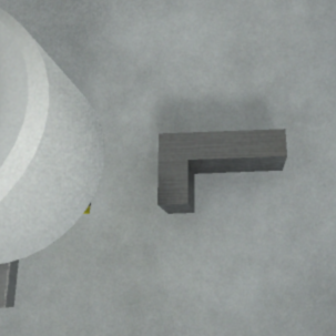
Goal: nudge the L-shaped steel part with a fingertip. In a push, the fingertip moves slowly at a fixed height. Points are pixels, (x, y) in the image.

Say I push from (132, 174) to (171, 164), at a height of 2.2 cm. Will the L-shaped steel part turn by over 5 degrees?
No.
